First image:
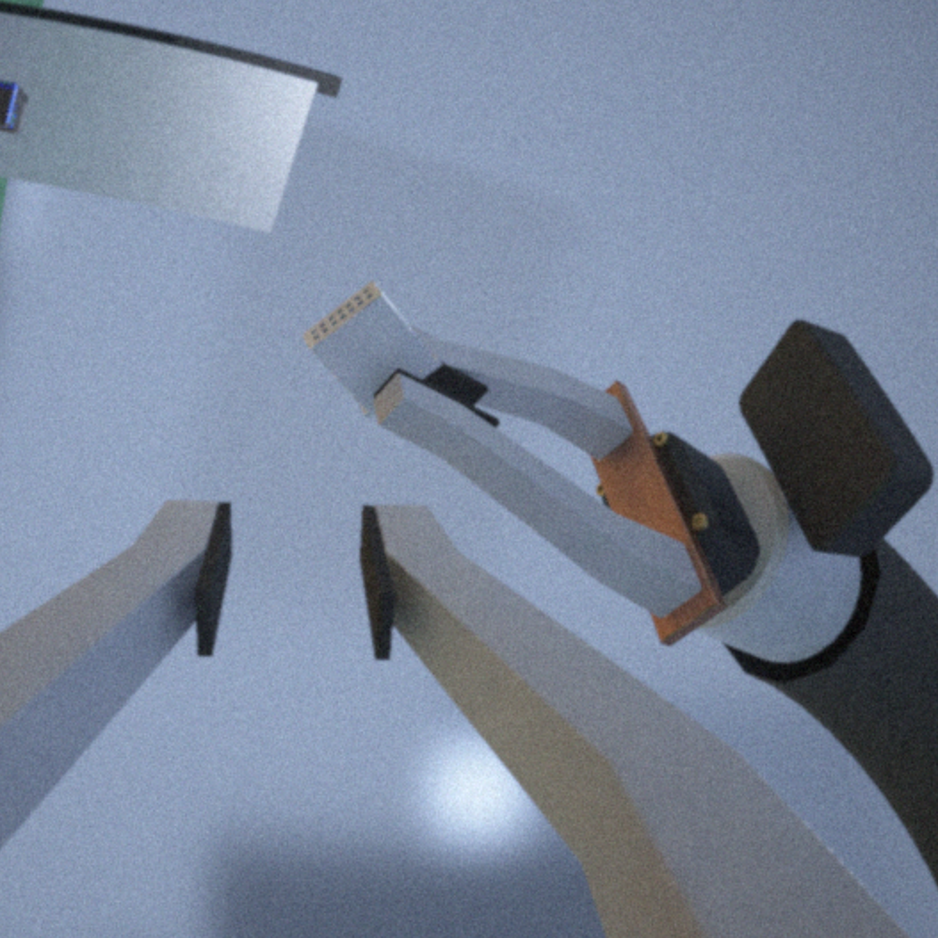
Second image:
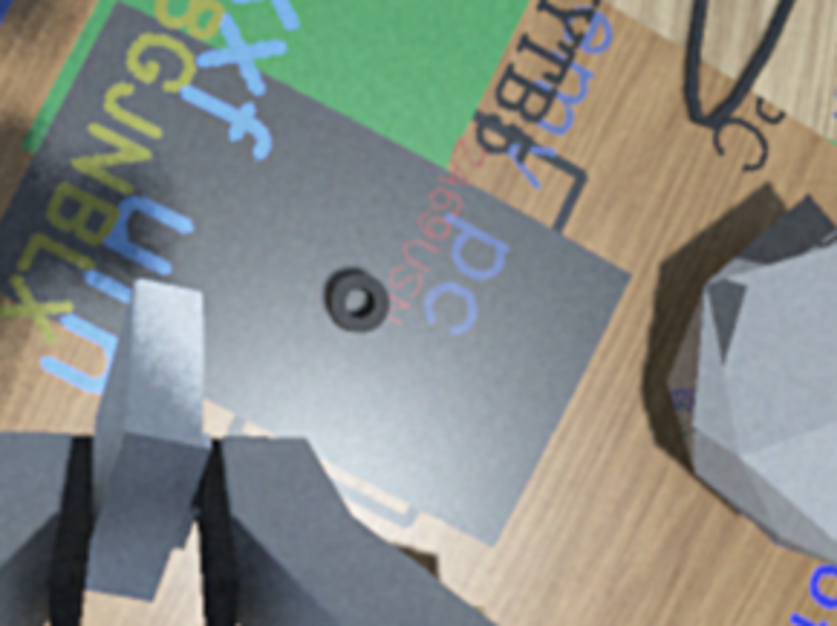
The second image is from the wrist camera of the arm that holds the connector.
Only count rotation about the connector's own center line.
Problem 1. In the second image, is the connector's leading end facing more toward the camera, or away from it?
away
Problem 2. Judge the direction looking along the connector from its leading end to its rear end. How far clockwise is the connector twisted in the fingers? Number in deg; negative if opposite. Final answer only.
-13
